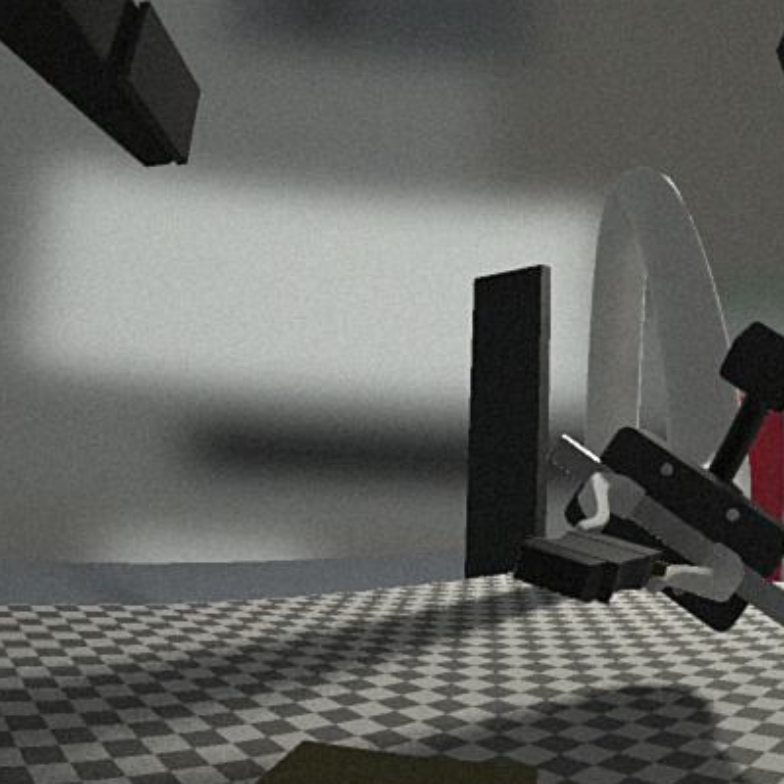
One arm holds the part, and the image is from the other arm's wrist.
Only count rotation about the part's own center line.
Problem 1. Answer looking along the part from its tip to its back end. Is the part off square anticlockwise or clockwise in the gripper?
anticlockwise
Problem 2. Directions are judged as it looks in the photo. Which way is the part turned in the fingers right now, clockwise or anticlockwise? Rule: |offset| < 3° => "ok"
anticlockwise
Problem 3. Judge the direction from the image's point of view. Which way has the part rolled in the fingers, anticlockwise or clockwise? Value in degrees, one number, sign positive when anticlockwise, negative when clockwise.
20
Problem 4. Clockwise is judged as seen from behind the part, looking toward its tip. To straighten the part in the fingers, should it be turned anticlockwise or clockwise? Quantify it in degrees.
anticlockwise, 20°
